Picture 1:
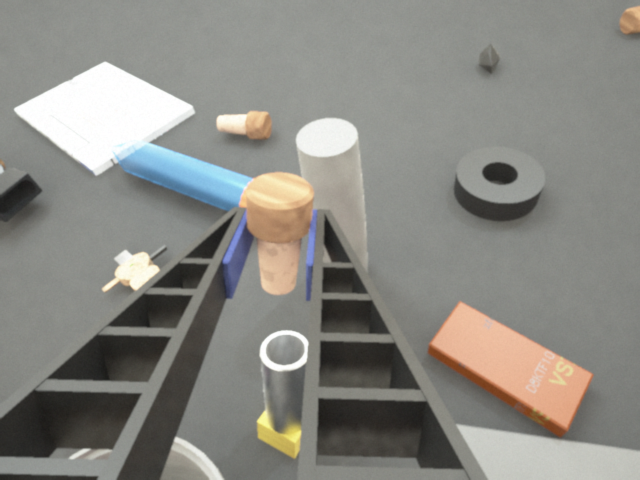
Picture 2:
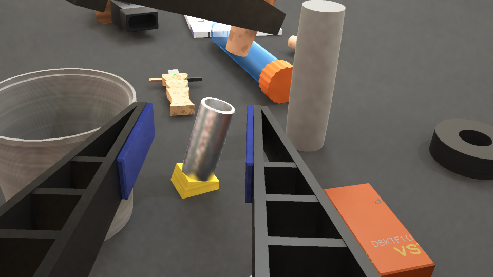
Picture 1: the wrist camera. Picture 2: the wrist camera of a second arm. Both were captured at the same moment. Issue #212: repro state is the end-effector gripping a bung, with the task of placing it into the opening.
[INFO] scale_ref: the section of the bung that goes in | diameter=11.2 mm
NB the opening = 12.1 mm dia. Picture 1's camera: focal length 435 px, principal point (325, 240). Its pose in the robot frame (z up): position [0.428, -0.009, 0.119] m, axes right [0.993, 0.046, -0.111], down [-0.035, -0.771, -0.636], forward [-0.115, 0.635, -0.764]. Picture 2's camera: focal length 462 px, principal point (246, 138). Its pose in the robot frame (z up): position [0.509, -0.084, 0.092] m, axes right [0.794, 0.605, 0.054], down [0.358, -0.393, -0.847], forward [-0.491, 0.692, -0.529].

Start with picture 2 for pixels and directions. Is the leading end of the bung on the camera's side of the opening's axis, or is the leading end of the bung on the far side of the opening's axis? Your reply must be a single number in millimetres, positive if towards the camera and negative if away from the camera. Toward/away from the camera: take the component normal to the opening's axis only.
-3.8
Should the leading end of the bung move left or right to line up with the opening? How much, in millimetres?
Left, 0.6 mm
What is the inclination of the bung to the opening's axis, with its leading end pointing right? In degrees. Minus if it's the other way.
-2
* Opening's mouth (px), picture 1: (285, 349)
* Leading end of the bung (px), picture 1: (278, 282)
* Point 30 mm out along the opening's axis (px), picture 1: (281, 271)
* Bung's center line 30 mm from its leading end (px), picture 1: (280, 187)
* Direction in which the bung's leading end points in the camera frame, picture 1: [-0.08, 0.79, 0.61]
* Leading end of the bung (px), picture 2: (236, 51)
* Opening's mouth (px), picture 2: (218, 105)
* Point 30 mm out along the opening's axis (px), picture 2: (239, 36)
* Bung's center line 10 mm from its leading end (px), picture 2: (244, 28)
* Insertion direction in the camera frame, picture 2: [-0.30, 0.87, 0.39]
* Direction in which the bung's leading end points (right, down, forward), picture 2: [-0.33, 0.84, 0.43]
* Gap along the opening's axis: 22.9 mm
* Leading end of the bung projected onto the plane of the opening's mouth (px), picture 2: (220, 102)
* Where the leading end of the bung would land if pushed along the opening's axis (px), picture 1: (281, 339)
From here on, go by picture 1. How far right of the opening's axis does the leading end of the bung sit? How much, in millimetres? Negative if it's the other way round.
-1.0
